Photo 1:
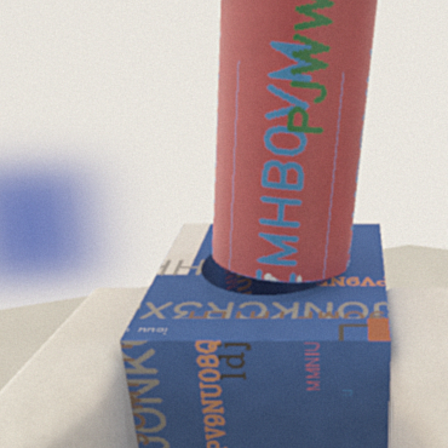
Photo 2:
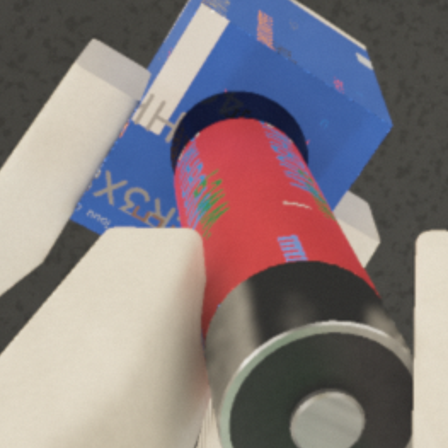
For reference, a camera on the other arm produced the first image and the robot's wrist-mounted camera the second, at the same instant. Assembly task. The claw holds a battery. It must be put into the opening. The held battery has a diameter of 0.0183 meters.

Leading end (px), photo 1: (281, 259)
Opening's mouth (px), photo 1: (271, 264)
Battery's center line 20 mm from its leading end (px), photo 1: (292, 107)
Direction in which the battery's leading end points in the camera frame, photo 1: [-0.11, 0.92, 0.39]
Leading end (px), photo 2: (240, 180)
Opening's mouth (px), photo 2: (240, 157)
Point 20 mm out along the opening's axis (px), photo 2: (235, 209)
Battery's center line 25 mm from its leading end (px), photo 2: (264, 246)
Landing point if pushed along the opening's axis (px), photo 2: (241, 176)
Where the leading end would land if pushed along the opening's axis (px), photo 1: (281, 271)
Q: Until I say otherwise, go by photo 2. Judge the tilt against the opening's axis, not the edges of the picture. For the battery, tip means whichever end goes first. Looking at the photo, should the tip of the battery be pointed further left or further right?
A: It should be pointed further right.
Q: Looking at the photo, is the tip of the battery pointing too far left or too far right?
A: It's pointing too far left.
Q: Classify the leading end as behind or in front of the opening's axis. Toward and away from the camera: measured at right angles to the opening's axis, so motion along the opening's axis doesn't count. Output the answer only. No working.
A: Behind
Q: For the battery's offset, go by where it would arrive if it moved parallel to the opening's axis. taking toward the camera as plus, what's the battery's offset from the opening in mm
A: -3 mm
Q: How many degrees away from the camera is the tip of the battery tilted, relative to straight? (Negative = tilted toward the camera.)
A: 2°
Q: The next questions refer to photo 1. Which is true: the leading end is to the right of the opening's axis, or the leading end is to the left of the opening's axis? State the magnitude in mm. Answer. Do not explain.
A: 1 mm right
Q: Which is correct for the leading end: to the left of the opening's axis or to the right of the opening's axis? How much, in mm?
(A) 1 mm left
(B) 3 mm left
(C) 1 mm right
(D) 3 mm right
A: C
